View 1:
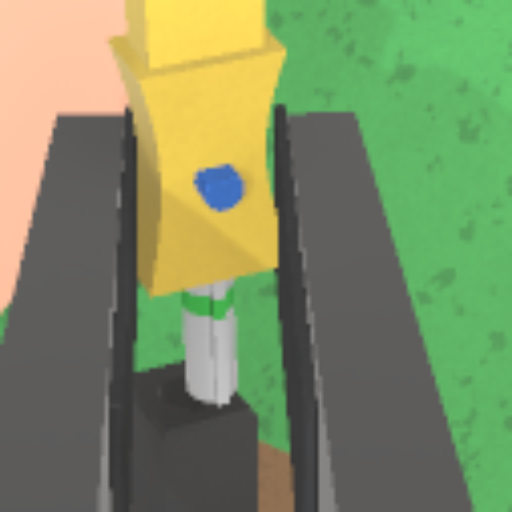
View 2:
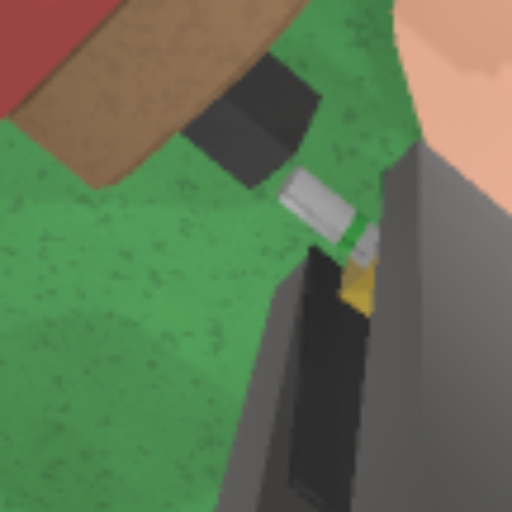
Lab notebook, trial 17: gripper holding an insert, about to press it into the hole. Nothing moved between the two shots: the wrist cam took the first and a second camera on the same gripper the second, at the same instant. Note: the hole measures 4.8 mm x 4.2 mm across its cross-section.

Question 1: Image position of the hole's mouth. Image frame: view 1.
(185, 391)
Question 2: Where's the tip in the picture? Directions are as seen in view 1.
(212, 386)
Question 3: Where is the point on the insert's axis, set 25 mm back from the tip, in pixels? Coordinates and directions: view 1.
(197, 80)
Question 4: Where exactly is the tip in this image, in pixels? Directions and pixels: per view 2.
(288, 181)
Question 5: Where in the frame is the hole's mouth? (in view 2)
(288, 144)
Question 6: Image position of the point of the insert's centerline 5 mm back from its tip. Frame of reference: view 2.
(327, 212)
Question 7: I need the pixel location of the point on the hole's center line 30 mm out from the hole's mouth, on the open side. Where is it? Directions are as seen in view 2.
(509, 328)
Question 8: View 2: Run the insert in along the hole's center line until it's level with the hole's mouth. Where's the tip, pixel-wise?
(273, 169)
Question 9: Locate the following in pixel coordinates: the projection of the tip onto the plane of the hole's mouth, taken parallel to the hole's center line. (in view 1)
(212, 410)
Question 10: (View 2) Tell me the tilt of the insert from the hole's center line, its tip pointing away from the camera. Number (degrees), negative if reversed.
3
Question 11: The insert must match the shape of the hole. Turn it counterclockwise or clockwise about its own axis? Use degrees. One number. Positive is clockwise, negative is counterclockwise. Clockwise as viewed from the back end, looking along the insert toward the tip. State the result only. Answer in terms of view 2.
-5
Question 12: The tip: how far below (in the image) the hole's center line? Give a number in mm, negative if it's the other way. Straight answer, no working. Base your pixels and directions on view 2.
2.7
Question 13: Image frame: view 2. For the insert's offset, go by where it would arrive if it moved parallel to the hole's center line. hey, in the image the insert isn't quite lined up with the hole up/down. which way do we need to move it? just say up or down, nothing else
up
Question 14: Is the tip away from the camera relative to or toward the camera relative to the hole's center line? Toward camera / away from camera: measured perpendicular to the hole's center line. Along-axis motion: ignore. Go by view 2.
Toward
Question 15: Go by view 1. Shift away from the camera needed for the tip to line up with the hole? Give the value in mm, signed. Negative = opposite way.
2.5
